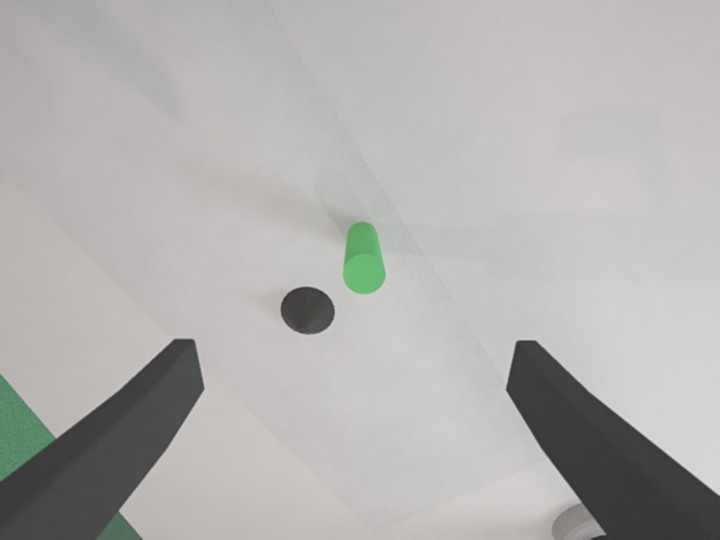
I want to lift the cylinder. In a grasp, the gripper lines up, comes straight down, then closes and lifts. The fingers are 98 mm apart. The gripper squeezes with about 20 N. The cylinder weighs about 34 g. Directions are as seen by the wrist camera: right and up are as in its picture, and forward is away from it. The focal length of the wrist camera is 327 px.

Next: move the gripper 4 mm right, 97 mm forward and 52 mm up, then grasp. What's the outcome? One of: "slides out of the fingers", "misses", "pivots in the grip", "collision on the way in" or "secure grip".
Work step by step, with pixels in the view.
Open fingertips: [284, 233] and [444, 234]
Their height above the table: 56 mm
Way in: clear.
The fingers overlap it by 24 mm from their tips.
They meet a corner or a slope.
That's too steep for friction to hold.
Answer: slides out of the fingers

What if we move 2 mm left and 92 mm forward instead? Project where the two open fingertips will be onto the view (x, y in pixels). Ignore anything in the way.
[272, 320] and [437, 321]

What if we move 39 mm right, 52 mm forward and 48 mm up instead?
[336, 232] and [542, 234]

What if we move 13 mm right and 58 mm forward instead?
[284, 331] and [483, 332]

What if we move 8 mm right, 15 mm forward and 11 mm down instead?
[242, 384] and [513, 384]
